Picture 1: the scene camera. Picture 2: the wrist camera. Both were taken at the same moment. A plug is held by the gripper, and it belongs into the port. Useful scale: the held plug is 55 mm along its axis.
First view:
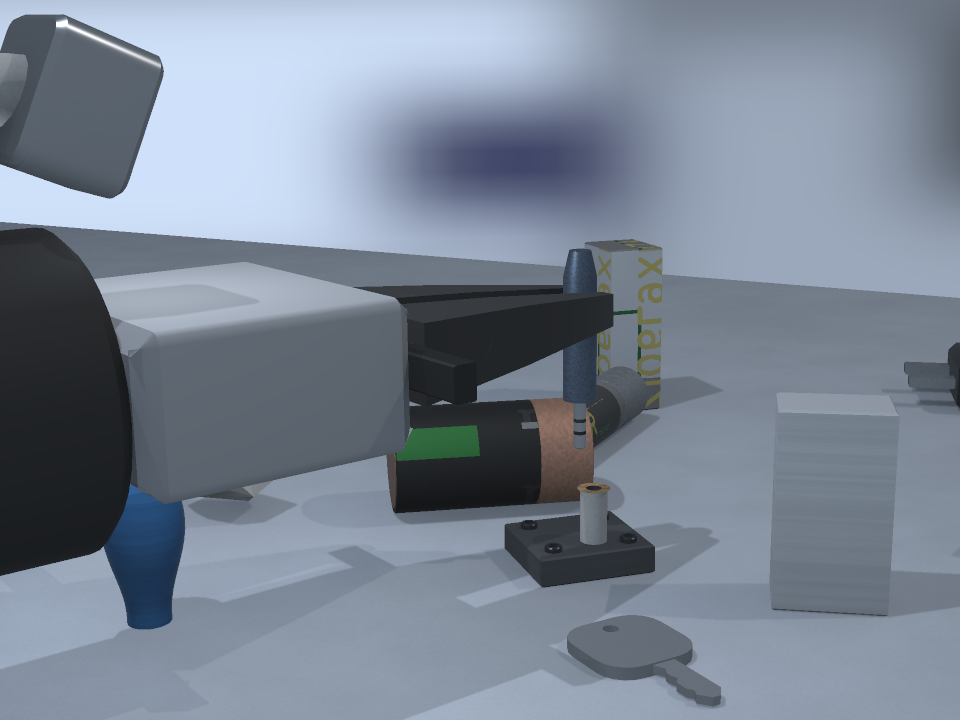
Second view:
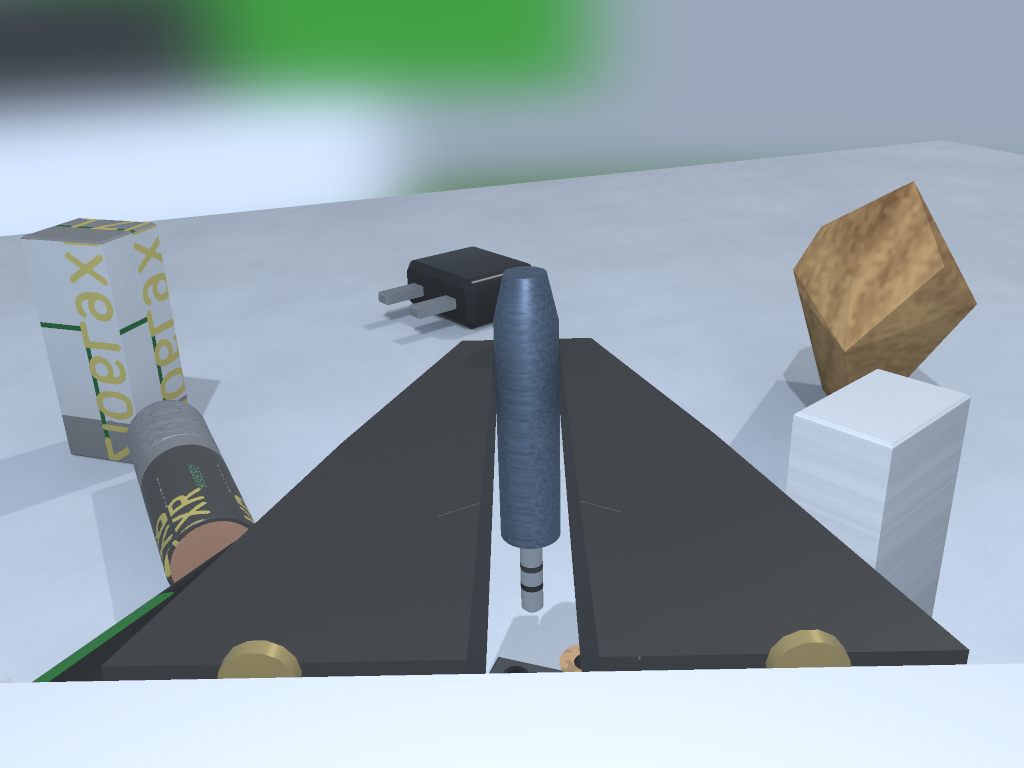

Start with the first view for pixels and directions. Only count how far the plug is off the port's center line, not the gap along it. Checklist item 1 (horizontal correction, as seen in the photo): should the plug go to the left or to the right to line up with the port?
Right

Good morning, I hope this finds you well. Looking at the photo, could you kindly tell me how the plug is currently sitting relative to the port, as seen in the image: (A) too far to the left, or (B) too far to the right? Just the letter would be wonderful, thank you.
A

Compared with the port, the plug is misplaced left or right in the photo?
Left

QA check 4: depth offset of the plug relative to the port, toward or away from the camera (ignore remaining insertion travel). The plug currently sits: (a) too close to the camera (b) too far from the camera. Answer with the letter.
b
